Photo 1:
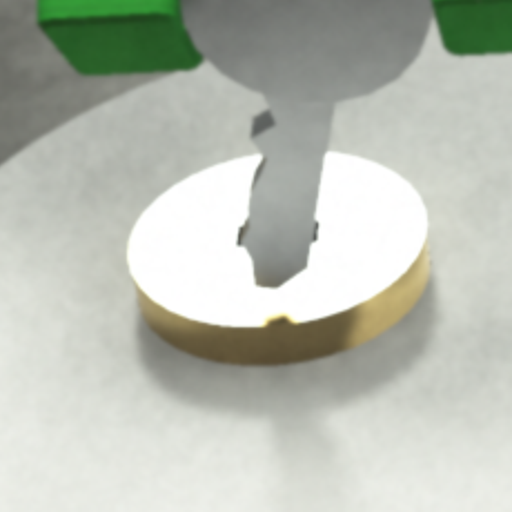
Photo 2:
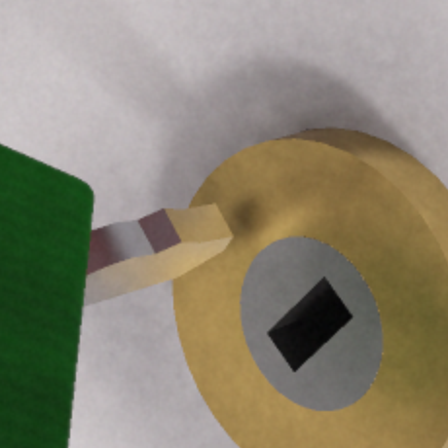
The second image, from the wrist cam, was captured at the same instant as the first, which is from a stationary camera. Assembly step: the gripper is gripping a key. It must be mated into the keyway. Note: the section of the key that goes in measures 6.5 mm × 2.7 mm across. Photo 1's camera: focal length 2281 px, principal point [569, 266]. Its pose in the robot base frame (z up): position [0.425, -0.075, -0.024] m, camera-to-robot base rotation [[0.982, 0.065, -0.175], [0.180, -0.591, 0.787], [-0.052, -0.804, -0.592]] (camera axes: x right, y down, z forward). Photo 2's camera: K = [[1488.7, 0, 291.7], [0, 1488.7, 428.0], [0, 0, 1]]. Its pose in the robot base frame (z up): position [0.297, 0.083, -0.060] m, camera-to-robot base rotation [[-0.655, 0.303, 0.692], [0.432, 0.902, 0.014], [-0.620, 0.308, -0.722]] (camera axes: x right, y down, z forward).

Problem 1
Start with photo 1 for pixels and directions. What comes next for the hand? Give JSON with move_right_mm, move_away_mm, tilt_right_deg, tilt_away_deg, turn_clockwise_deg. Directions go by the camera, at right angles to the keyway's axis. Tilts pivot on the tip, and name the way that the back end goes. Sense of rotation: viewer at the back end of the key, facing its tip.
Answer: {"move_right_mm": 1.5, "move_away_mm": 8.9, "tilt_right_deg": -12, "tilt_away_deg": 9, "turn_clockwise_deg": -1}
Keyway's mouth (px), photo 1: [277, 234]
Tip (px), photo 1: [266, 278]
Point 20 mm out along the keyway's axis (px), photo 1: [246, 35]
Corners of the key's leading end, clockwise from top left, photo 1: [256, 265], [279, 268], [277, 290], [253, 287]
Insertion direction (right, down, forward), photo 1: [0.05, 0.80, 0.59]
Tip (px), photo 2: [219, 227]
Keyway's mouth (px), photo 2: [309, 325]
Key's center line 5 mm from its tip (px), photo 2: [158, 245]
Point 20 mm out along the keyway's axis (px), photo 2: [104, 411]
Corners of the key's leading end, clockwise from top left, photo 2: [215, 203], [233, 236], [223, 250], [205, 218]
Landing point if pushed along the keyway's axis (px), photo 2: [237, 221]
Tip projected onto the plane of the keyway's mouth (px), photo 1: [269, 296]
